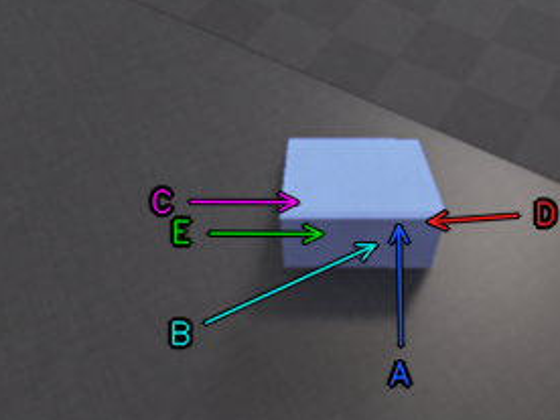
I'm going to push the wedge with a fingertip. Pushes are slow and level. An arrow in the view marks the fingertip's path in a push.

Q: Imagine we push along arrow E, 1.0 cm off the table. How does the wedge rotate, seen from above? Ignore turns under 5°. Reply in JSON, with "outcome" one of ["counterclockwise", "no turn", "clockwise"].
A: {"outcome": "counterclockwise"}
